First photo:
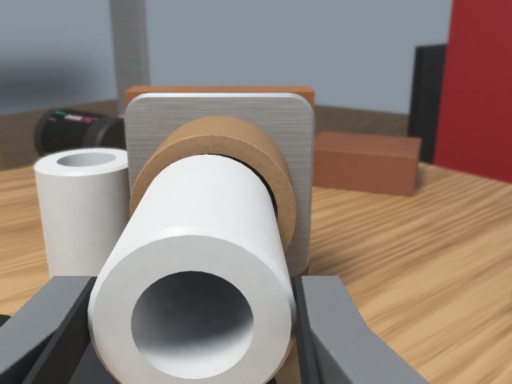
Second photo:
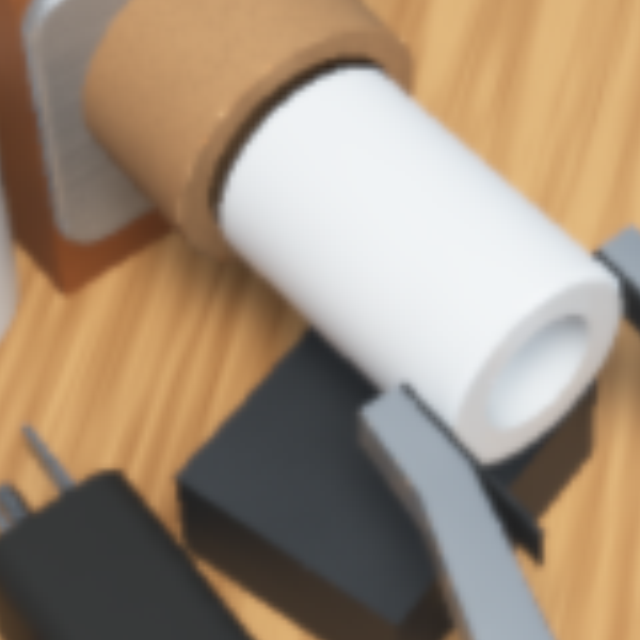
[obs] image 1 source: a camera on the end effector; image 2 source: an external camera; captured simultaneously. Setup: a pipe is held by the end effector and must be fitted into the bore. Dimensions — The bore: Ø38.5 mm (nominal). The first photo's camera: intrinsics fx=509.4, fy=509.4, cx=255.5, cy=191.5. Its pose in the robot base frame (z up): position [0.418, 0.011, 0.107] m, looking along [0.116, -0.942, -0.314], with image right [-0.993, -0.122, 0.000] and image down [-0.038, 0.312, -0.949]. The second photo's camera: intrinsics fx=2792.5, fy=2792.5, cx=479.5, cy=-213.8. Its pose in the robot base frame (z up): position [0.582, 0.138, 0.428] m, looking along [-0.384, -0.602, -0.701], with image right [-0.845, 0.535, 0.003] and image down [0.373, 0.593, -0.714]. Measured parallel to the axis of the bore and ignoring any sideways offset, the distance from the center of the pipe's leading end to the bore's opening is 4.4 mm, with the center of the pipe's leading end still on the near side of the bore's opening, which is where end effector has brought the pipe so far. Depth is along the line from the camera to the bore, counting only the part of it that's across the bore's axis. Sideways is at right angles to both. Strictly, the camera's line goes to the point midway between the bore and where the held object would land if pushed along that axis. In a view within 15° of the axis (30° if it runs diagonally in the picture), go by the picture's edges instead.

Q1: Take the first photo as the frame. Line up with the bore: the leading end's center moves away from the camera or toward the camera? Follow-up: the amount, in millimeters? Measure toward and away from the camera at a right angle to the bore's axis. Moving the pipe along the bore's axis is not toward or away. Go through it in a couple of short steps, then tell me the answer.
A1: The first photo: leading end at (207,219), bore at (213,216)
The second photo: leading end at (311,162), bore at (301,146)
Let g be the gap along the axis, d the offset away from the first photo's camera, and s the offset to the right in the first photo
s ≈ -1.3 mm
In the first photo it looks 1.1 mm out along the axis: 0.37 g + 0.93 d + 0.01 s = 1.1
In the second photo it looks 3.1 mm out along the axis: 0.86 g + 0.41 d + 0.31 s = 3.1
Solving: g = 4.3 mm, d = -0.5 mm
=> away, 0.5 mm
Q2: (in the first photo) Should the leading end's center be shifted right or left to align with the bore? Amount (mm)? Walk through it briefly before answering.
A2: Leading end at (207,219), bore at (213,216)
Gap along the axis ≈ 4.4 mm
Pushed straight in, it lands at (209,214)
Its miss has a component of 4.4 px left
Scale that way ≈ 3.39 px/mm
Offset = 4.4 / 3.39 = 1.3 mm
=> right, 1.3 mm
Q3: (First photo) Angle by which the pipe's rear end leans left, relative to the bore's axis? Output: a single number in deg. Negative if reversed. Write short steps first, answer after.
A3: Leading end at (207,219)
50 mm back along its center line: (195,308)
If it were straight, that would be at (184,313)
The difference has a component of 9.1 px right
At about 5.17 px/mm, that's 9.1 / 5.17 = 1.8 mm
Its rear end leans asin(1.8 / 50) = 2° that way, so its leading end points left
=> -2
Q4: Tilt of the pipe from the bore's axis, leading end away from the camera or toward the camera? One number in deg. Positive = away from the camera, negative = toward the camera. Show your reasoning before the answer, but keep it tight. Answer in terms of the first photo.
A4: Leading end at (207,219)
50 mm back along its center line: (195,308)
If it were straight, that would be at (184,313)
The difference has a component of 7.3 px toward the camera
At about 4.5 px/mm, that's 7.3 / 4.5 = 1.6 mm
Its rear end leans asin(1.6 / 50) = 2° that way, so its leading end points away from the camera
=> 2
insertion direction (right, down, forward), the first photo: [0.00, -0.31, 0.95]
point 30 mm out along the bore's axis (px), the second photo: (410,258)
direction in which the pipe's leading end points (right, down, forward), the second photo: [-0.67, -0.51, 0.55]
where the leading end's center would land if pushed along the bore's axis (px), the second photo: (295,146)
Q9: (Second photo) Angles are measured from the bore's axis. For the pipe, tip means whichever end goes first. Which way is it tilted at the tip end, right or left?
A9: left
